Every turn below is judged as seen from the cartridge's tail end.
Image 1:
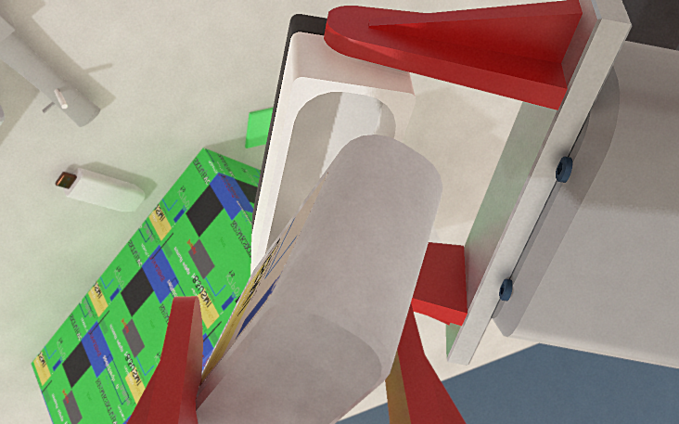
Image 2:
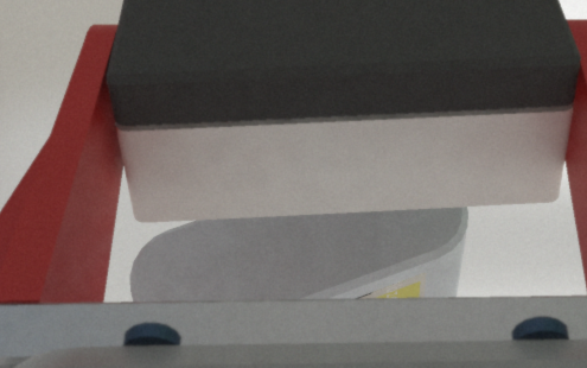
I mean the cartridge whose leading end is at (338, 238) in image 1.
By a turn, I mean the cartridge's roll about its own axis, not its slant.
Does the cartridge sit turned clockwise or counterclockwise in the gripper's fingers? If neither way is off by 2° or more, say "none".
Clockwise

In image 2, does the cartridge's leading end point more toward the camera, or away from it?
Toward
